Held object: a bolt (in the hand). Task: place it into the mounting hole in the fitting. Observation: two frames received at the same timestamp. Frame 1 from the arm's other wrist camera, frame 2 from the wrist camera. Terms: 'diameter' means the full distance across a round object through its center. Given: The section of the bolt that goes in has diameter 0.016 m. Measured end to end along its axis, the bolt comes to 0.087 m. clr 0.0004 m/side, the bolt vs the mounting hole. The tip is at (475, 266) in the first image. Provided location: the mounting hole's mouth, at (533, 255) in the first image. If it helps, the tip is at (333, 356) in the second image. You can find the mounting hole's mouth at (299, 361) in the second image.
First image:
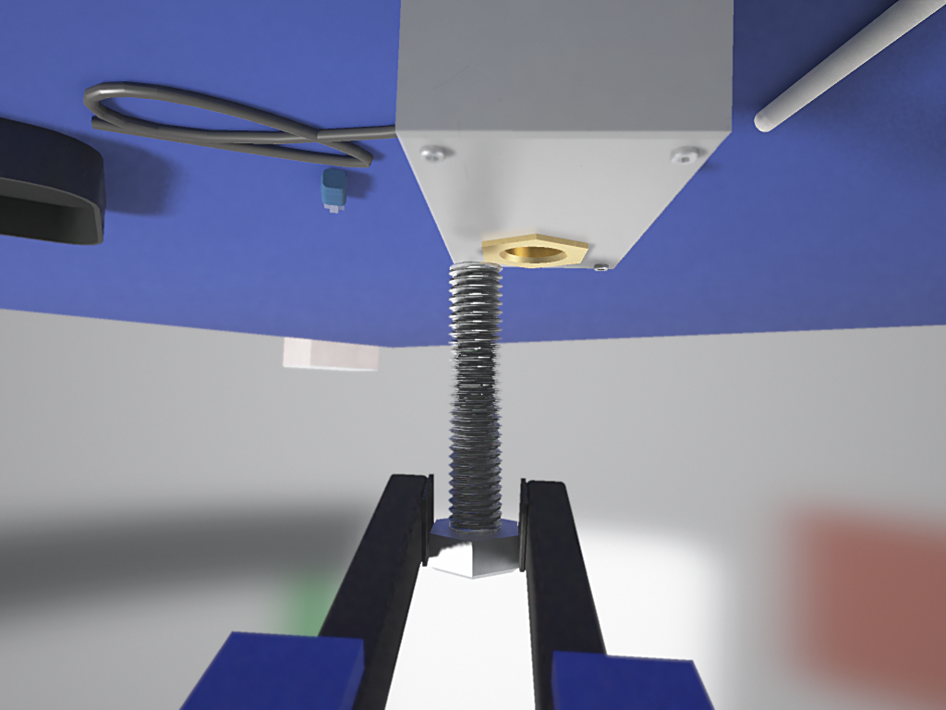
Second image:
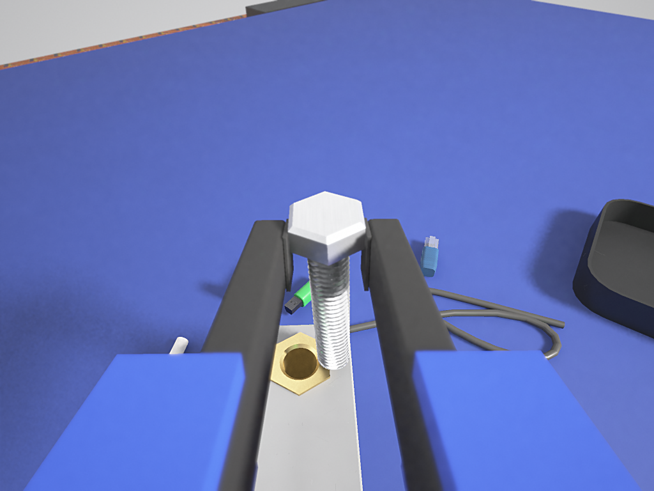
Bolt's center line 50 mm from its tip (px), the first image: (475, 436)
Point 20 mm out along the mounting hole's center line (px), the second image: (297, 338)
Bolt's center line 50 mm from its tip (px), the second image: (329, 287)
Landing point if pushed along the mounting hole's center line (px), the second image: (333, 360)
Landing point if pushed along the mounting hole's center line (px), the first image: (476, 254)
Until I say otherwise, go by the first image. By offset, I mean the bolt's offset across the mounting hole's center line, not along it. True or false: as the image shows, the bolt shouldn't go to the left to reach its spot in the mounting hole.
True
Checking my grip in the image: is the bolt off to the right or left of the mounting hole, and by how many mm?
Left, 17 mm
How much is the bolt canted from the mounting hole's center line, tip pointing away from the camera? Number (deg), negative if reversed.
-2
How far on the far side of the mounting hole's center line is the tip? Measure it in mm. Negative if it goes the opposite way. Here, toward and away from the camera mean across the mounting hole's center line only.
0
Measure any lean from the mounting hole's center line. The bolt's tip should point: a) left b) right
b
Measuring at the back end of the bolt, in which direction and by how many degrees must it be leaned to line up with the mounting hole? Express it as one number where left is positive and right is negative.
+2°
